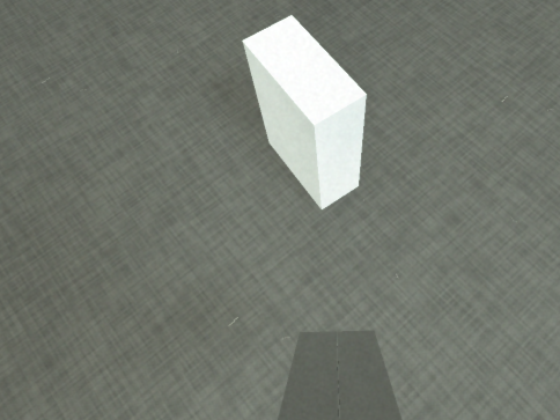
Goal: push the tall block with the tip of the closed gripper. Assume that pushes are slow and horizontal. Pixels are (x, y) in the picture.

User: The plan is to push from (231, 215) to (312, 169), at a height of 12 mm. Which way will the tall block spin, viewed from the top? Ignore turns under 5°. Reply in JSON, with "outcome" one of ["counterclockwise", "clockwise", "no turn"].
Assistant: {"outcome": "counterclockwise"}
